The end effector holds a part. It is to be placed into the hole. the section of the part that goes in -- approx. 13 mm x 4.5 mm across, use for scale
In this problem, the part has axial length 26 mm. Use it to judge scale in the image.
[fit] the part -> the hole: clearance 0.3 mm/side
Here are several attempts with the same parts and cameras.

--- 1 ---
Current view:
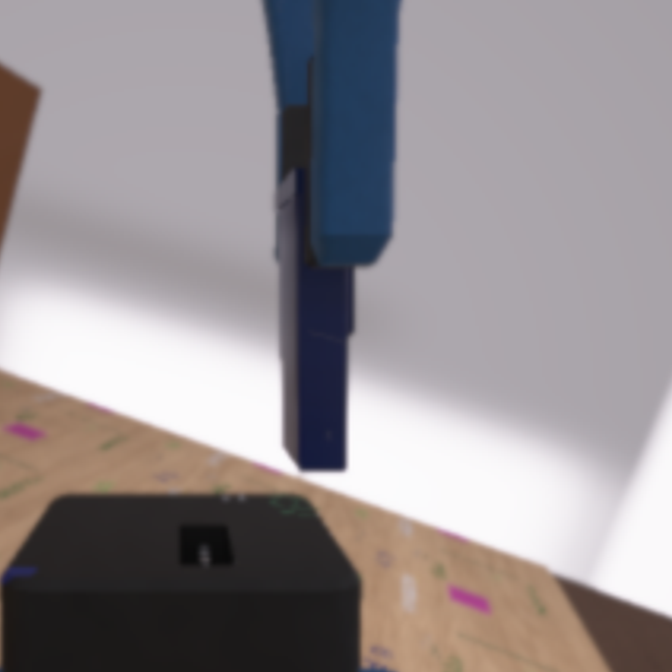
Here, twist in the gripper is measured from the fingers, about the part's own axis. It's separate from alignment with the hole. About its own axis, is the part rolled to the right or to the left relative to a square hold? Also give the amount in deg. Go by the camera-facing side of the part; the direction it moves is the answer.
0°

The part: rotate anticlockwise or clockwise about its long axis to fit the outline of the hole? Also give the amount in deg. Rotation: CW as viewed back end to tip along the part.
0°

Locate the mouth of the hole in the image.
[205, 543]

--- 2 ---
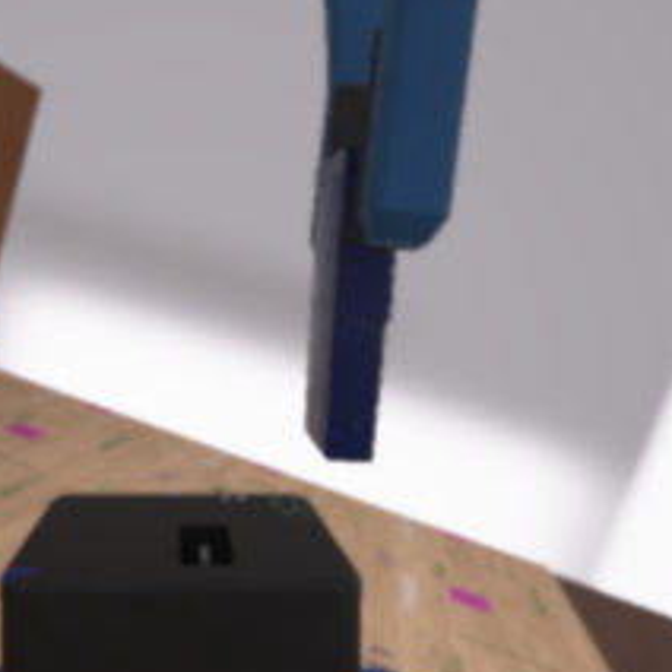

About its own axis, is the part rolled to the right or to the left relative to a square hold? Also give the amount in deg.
0°

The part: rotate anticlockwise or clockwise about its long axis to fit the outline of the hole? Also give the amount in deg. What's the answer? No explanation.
0°

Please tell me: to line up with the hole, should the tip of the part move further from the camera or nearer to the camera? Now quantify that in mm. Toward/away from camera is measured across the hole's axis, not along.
Further, 0.5 mm

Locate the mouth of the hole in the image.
[205, 543]

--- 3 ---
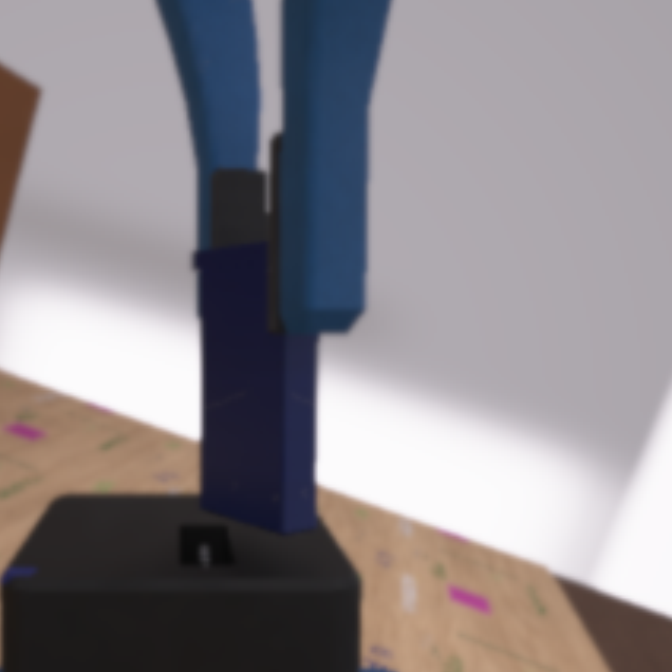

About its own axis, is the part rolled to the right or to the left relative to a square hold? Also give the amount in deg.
Right, 18°

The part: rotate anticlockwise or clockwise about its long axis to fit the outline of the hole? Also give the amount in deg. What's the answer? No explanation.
Clockwise, 35°

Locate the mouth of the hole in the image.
[205, 543]

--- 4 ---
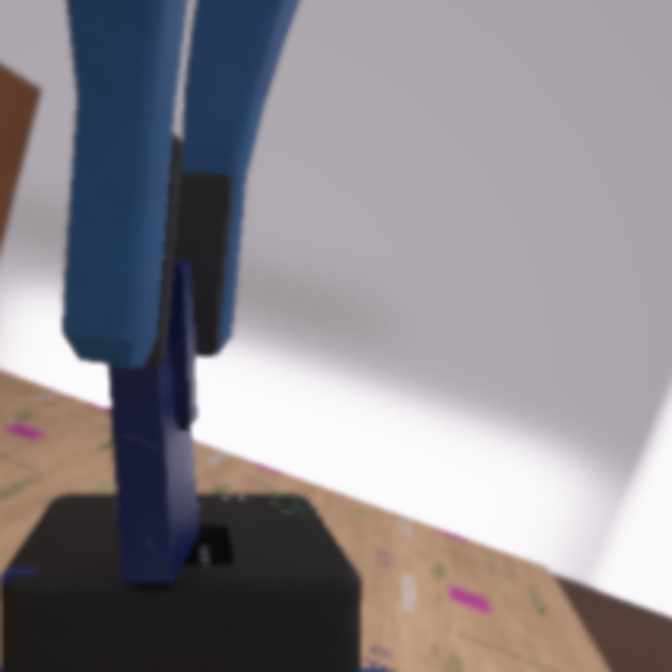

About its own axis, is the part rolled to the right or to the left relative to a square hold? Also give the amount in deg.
Right, 6°

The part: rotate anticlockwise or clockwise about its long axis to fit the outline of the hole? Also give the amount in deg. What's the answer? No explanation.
Anticlockwise, 11°

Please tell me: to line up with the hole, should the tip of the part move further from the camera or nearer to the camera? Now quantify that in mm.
Further, 6.0 mm

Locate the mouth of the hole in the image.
[205, 543]

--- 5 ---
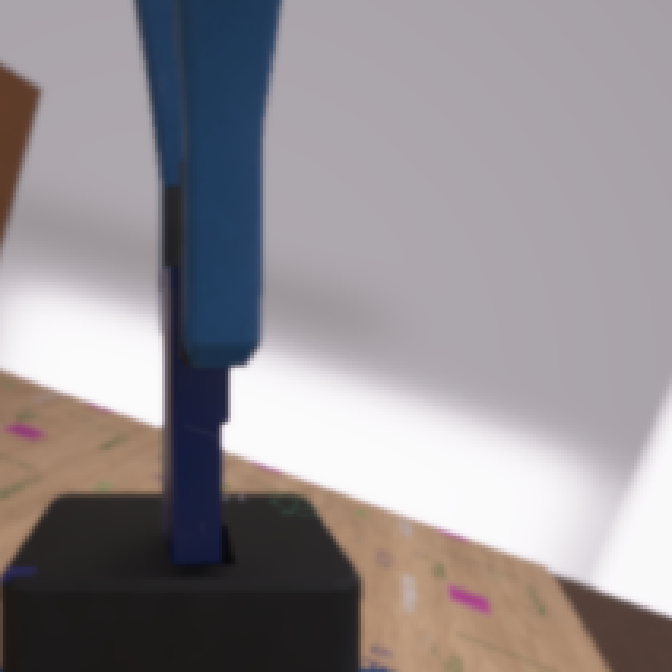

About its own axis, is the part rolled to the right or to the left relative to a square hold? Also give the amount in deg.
0°

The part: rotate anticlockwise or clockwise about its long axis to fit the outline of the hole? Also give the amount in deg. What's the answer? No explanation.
Clockwise, 6°

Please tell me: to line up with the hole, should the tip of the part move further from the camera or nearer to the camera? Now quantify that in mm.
Further, 1.1 mm

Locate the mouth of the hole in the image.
[205, 543]

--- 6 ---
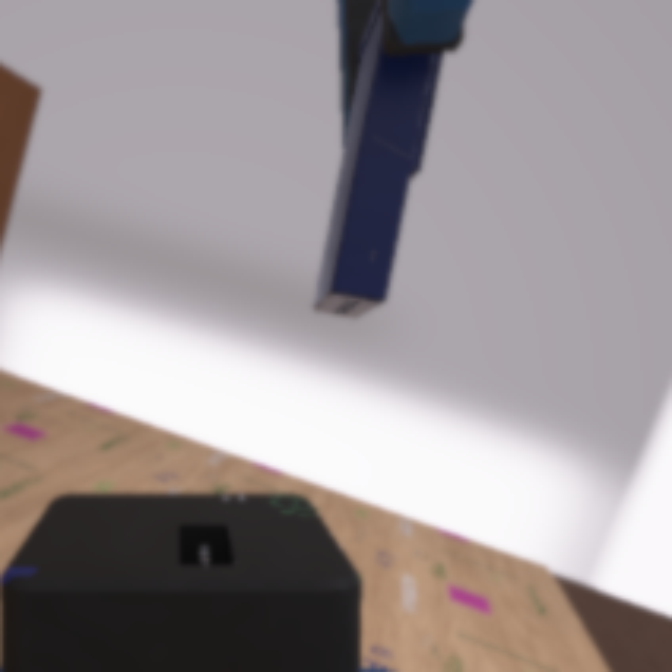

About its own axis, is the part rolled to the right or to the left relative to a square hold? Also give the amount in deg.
Right, 2°

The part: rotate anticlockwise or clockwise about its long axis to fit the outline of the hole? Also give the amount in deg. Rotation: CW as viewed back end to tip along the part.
Anticlockwise, 3°

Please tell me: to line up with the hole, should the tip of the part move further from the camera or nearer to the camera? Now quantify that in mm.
Further, 5.4 mm

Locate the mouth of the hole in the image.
[205, 543]

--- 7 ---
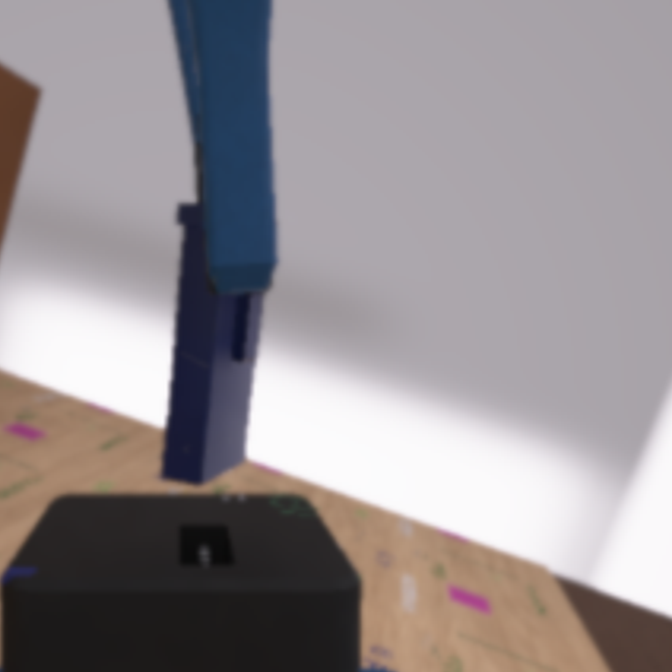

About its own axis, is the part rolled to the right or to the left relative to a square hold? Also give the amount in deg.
Left, 24°

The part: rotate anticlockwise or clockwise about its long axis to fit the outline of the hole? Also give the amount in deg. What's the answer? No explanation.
Anticlockwise, 24°

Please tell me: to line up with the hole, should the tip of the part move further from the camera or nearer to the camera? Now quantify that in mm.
Nearer, 5.0 mm

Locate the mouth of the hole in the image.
[205, 543]

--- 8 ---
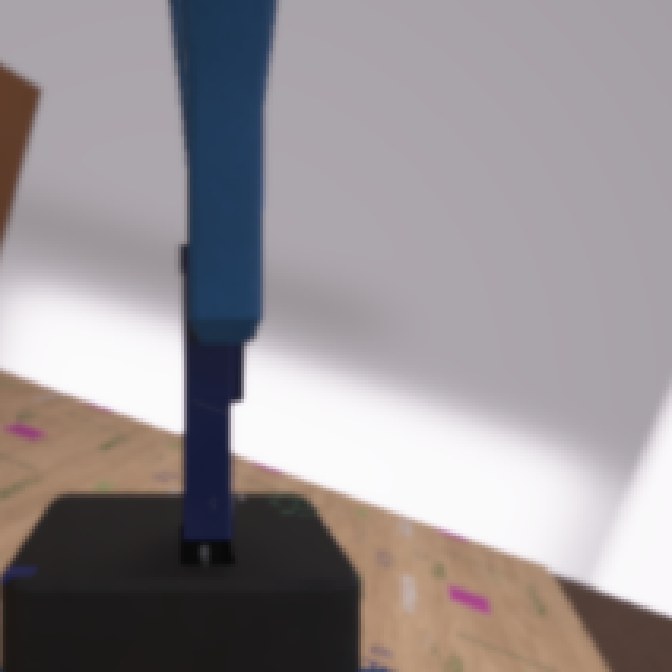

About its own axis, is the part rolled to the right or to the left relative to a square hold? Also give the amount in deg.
0°

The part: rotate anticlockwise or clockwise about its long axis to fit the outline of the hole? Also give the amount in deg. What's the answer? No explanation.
0°

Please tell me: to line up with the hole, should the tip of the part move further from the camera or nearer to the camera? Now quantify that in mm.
0.0 mm

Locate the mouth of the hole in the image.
[205, 543]
